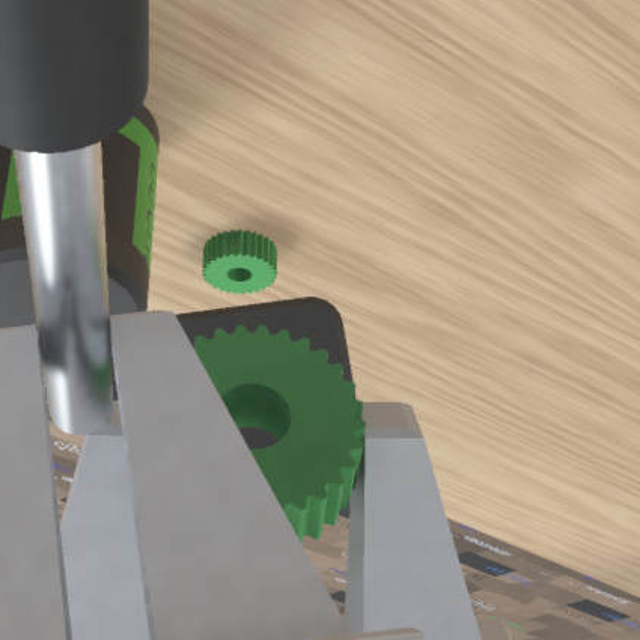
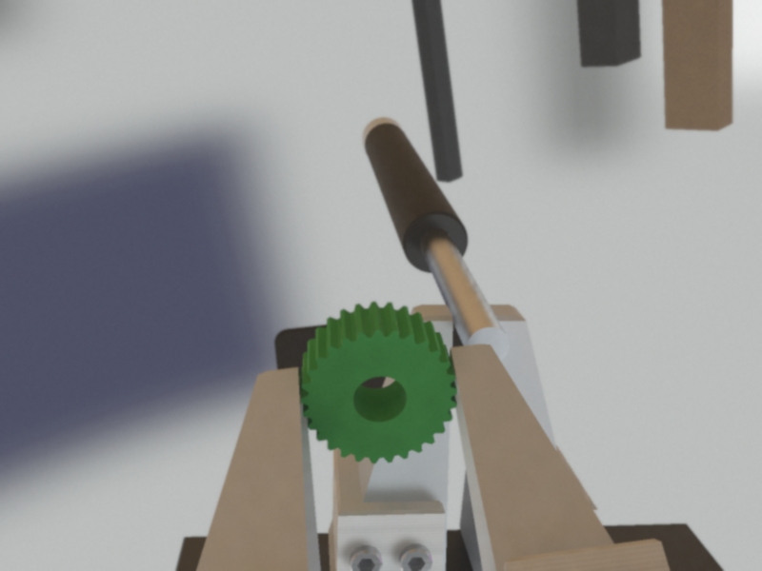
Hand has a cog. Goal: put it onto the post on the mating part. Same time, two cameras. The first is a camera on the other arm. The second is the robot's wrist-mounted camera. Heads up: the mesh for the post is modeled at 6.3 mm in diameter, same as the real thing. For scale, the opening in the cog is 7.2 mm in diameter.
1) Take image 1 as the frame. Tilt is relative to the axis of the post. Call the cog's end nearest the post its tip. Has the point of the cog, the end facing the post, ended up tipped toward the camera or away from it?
Away from it

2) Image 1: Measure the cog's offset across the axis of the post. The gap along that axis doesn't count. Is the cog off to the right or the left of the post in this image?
The right

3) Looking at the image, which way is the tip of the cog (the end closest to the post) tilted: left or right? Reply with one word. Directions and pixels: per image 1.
left
